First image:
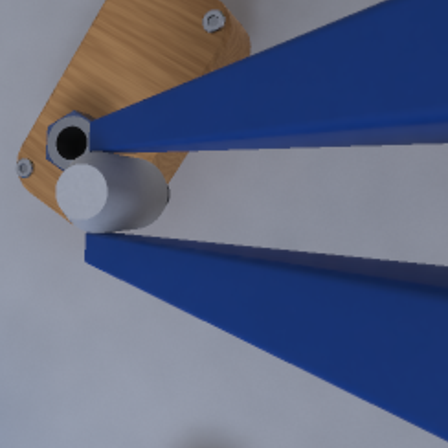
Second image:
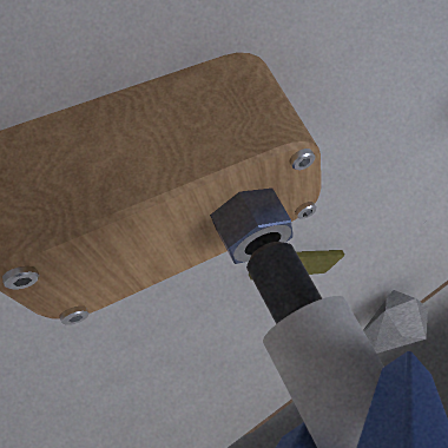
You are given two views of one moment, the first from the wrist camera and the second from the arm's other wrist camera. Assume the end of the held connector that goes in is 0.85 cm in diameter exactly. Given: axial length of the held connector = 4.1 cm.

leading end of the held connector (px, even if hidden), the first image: x=152, y=194
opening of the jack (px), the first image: x=71, y=143
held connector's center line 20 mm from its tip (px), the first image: x=122, y=193
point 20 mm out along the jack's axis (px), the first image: x=36, y=136
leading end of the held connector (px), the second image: x=266, y=251
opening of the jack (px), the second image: x=263, y=243
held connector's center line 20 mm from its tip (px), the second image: x=322, y=352
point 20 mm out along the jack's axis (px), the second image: x=303, y=317
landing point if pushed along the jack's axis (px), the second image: x=228, y=183
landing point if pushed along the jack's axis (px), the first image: x=171, y=195
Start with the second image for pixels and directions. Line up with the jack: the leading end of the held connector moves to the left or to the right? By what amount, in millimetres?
right, 0.1 mm
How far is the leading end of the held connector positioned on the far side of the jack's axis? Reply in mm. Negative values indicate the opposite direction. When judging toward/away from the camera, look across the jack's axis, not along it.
-29.8
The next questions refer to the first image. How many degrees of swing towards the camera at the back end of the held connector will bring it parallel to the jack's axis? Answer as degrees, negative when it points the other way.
0
